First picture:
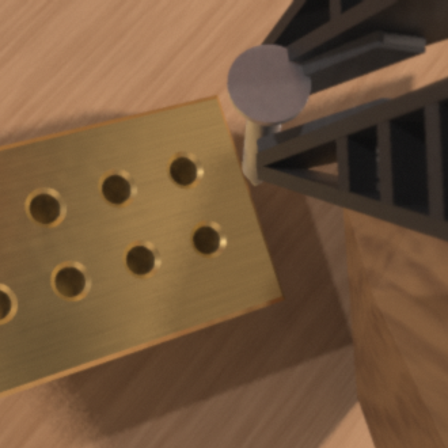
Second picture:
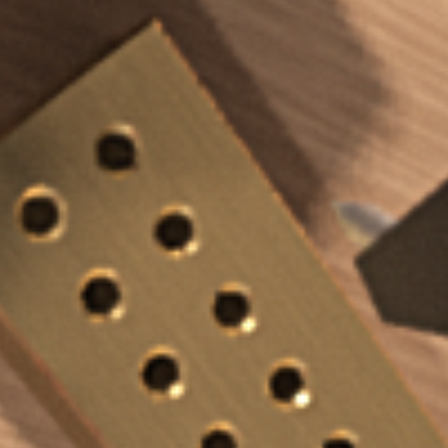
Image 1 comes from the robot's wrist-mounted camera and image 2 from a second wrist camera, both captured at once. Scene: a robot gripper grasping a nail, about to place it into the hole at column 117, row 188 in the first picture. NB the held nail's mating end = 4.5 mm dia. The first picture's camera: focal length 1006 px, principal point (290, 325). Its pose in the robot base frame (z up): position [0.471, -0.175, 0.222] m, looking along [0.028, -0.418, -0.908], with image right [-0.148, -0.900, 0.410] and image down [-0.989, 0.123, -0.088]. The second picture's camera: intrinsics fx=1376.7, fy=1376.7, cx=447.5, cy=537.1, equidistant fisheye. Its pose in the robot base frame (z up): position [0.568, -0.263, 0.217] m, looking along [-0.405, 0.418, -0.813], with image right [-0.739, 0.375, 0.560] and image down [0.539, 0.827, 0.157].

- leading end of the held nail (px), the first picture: (255, 183)
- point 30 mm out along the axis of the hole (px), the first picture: (162, 151)
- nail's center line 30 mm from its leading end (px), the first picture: (267, 97)
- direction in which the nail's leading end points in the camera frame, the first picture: [-0.08, 0.21, 0.97]
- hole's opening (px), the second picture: (103, 296)
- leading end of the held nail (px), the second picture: (334, 204)
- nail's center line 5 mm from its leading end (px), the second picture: (355, 218)
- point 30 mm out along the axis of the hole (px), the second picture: (185, 296)
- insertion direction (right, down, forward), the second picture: [-0.56, -0.16, 0.81]
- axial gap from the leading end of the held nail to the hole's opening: 54.2 mm
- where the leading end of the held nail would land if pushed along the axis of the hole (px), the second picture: (150, 224)
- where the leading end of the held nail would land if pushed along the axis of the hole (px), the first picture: (153, 242)
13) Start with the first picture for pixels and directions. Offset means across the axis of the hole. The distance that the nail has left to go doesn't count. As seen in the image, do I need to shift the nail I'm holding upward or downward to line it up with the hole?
upward
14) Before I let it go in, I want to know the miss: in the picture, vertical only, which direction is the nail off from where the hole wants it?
Down
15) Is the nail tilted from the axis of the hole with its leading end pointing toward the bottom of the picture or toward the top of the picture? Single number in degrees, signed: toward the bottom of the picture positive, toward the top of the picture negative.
7
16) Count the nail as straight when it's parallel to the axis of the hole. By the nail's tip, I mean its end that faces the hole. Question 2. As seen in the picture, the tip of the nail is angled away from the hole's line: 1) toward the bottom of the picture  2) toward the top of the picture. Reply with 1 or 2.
1
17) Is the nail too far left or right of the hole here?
right
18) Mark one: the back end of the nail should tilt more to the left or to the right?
right
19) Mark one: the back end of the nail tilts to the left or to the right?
left
